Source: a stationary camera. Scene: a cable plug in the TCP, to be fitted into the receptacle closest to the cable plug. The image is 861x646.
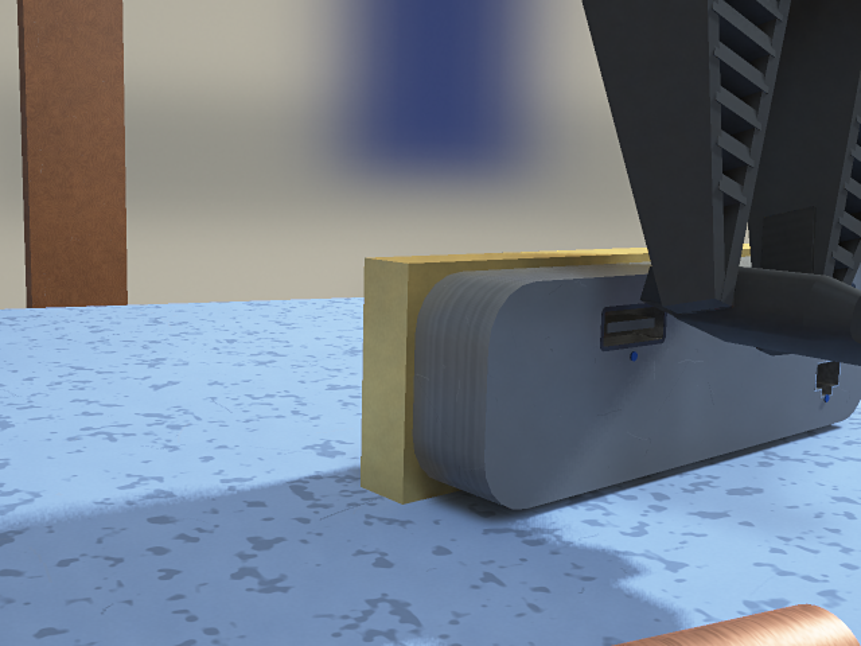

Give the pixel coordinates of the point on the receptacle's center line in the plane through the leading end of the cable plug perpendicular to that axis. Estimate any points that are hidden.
(682, 333)

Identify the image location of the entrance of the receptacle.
(634, 325)

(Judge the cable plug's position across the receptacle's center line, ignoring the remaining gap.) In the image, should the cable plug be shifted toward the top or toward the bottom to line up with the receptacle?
Toward the bottom

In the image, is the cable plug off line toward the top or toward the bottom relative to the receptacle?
Toward the top

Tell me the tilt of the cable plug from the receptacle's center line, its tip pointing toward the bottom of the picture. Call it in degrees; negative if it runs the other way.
-1

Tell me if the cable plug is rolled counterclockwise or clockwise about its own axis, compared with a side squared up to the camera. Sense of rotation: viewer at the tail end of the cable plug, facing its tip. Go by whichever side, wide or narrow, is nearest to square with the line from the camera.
clockwise

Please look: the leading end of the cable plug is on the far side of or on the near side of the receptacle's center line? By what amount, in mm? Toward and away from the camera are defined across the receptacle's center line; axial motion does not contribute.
4 mm to the near side

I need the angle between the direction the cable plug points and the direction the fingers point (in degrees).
105

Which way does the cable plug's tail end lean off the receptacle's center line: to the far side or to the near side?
near side

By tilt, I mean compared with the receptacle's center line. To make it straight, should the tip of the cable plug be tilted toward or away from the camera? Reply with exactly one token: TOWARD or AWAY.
TOWARD

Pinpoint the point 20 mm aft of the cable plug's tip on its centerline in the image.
(762, 310)

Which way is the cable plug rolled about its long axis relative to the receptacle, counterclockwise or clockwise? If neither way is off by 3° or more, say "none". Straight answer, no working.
clockwise

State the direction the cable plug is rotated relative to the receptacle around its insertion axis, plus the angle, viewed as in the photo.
clockwise, 20°

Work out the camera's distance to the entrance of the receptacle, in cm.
20.8 cm

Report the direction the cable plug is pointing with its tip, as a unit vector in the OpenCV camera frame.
[-0.59, -0.13, 0.80]

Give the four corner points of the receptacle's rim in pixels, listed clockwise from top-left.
(604, 311), (664, 305), (662, 338), (602, 347)

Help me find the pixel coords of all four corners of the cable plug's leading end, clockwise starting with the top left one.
(649, 265), (708, 295), (698, 328), (638, 299)

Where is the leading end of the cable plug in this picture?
(674, 297)

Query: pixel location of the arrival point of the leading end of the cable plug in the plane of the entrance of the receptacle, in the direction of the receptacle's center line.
(626, 291)
